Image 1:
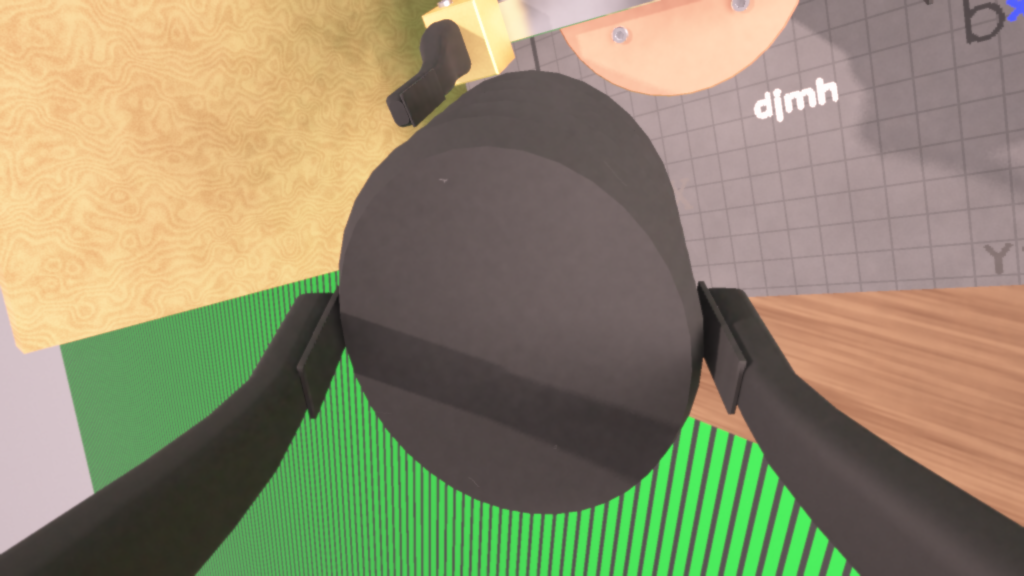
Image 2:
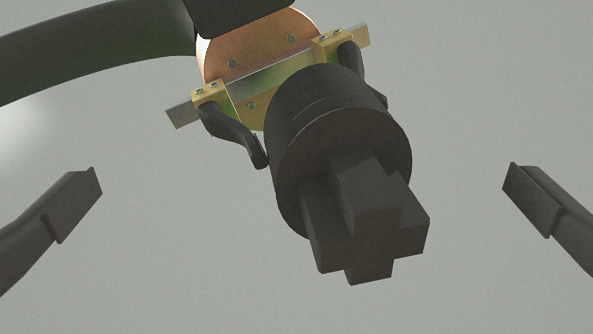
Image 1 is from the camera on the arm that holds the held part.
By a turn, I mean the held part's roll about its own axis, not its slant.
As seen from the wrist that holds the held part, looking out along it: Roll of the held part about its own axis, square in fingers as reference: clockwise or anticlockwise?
anticlockwise

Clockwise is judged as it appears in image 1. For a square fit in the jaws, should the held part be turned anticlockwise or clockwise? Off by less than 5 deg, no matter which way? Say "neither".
clockwise
